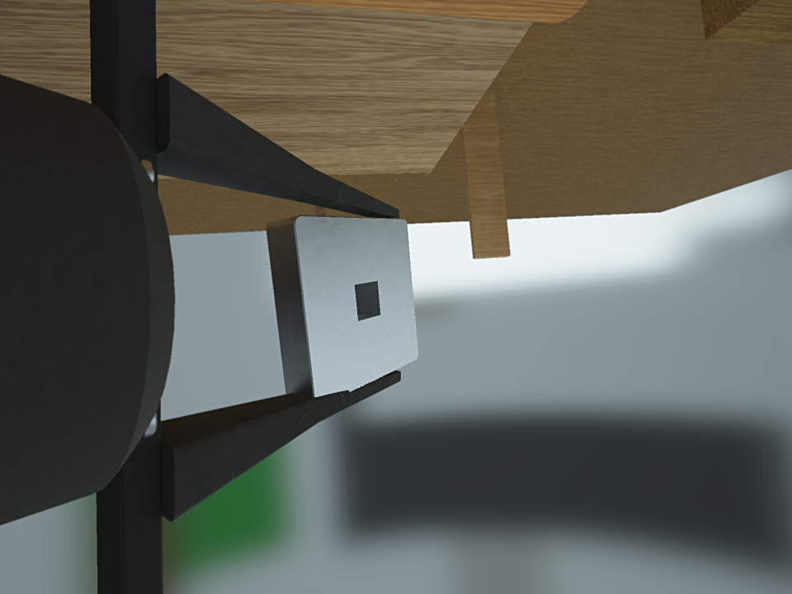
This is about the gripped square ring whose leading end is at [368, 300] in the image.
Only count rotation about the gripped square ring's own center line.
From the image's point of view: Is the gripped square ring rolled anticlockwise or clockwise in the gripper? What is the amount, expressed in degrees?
Anticlockwise, 7°
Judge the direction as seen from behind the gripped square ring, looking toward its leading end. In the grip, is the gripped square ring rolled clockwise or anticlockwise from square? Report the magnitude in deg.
Clockwise, 7°
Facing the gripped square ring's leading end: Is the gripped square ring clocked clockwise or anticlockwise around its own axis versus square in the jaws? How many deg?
Anticlockwise, 7°
